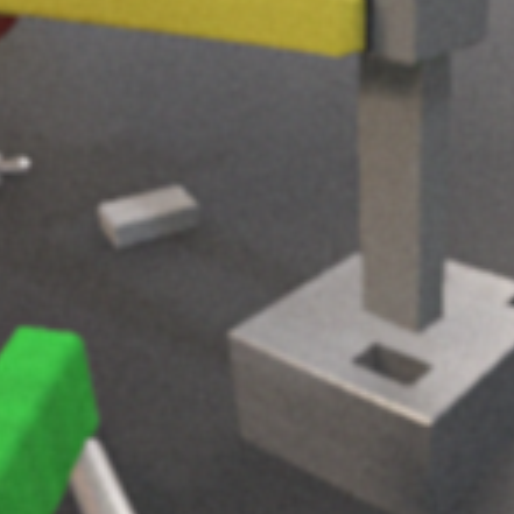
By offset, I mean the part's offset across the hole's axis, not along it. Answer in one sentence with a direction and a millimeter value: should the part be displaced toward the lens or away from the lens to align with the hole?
It should be displaced 3 mm toward the lens.
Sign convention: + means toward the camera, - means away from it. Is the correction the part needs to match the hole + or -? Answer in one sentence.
The correction is +.
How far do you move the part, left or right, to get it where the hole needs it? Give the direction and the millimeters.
2 mm left
